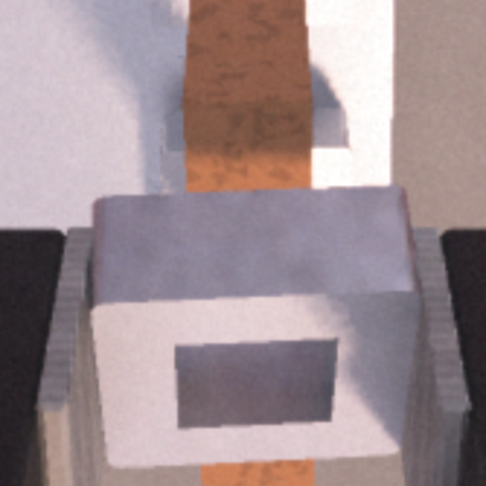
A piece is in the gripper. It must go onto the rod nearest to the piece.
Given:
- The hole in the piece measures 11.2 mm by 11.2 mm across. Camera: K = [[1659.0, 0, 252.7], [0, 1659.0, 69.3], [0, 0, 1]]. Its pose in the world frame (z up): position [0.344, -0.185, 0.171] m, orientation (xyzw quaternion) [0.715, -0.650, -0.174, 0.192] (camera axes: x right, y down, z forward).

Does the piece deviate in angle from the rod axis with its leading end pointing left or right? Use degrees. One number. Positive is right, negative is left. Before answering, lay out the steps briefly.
Leading end at [248, 278]
10 mm back along its center line: [256, 396]
If it were straight, that would be at [248, 366]
The difference has a component of 8.5 px right
At about 14.4 px/mm, that's 8.5 / 14.4 = 0.6 mm
Its back end leans asin(0.6 / 10) = 3° that way, so its leading end points left
Answer: -3
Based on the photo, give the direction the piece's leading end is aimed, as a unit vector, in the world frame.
[0.31, 0.09, -0.95]
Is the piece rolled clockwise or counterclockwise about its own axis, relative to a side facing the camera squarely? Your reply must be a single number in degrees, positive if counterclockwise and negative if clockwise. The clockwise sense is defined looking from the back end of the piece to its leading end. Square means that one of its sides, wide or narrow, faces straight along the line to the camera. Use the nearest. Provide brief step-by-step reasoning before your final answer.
Across its leading end, its midline runs from [100, 284] to [395, 272]
Square to the camera, that would run from [100, 288] to [396, 268]
So it's rolled about 3° clockwise
Answer: -3
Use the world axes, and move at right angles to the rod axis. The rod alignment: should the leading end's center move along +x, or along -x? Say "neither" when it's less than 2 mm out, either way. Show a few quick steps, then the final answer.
Move right ≈ 0.0 mm, along [0.09, -1.00, 0.00]
Move farther from the camera ≈ 0.7 mm, along [-1.00, -0.09, 0.00]
x: 0.0 × 0.09 + 0.7 × -1.0 = -0.7 mm
Answer: neither
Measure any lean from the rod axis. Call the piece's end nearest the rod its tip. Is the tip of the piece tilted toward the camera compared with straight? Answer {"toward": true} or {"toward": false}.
{"toward": true}
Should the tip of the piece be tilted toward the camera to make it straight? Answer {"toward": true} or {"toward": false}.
{"toward": false}
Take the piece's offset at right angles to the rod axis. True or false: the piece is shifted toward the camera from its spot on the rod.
True
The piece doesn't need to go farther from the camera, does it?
Yes, it does.
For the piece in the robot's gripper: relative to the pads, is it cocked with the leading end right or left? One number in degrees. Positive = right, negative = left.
-3
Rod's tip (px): [248, 156]
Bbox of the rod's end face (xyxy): [182, 100, 313, 210]
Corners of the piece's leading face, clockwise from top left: [90, 193], [407, 181], [385, 351], [108, 364]
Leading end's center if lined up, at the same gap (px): [248, 286]
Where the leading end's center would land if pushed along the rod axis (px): [248, 149]
